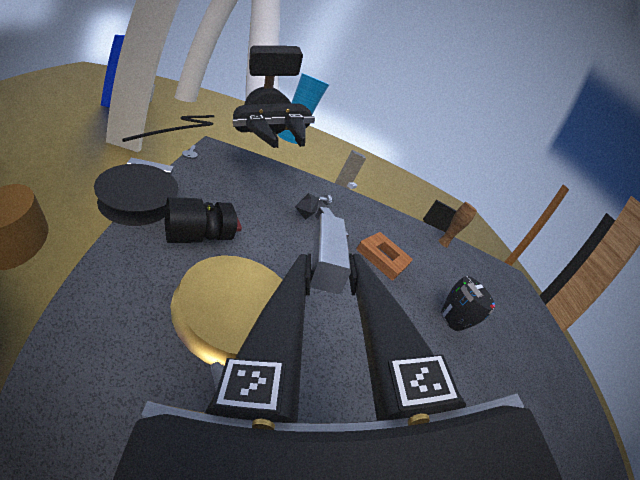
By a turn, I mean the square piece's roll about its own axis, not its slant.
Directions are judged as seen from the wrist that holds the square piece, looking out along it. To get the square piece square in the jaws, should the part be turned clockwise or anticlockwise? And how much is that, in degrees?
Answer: Anticlockwise, 17°
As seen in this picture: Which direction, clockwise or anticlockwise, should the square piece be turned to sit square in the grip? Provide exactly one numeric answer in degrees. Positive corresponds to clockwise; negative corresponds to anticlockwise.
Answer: -17
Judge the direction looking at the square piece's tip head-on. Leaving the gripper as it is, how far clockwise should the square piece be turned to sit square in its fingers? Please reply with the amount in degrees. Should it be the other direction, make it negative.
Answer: 17
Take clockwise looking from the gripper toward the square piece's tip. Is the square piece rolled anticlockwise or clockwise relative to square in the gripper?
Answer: Clockwise
